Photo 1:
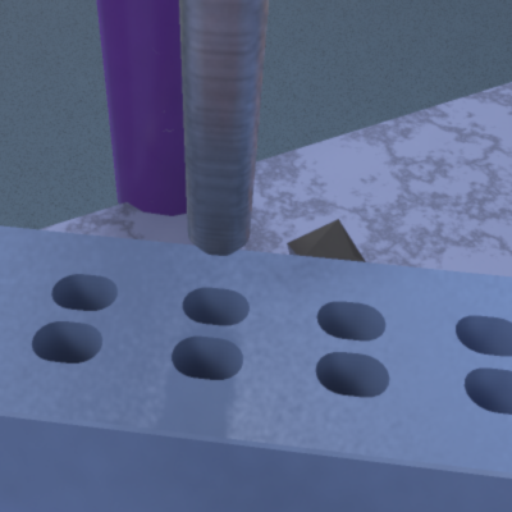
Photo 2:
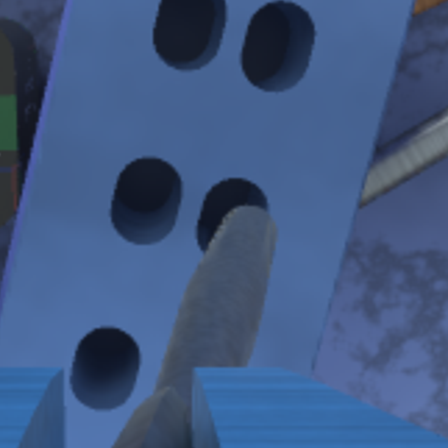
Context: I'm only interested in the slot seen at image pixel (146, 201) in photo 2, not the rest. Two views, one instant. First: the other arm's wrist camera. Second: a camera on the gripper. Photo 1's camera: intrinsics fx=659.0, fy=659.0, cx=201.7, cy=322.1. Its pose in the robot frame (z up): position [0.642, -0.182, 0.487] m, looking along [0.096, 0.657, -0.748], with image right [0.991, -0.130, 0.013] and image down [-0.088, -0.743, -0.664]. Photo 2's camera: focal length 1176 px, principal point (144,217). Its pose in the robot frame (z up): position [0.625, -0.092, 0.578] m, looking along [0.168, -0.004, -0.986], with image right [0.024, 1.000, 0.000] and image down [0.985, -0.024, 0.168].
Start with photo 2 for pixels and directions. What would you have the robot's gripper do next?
Swing the held handle's tail end 8° right, pivoting on its leading end. Shift the held handle 16.2 mm left and 3.8 mm up in the image. Then push it straight in.
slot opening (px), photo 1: (207,357)
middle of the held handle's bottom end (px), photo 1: (218,245)
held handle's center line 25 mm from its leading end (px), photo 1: (220,157)
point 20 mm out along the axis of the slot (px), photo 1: (209,294)
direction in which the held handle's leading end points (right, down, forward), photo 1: [0.01, 0.55, 0.83]
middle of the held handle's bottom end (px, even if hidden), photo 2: (246,242)
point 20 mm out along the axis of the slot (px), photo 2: (146,220)
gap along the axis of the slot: 18.0 mm
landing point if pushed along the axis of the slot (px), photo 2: (237,222)
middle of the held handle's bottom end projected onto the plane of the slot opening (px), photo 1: (216,303)
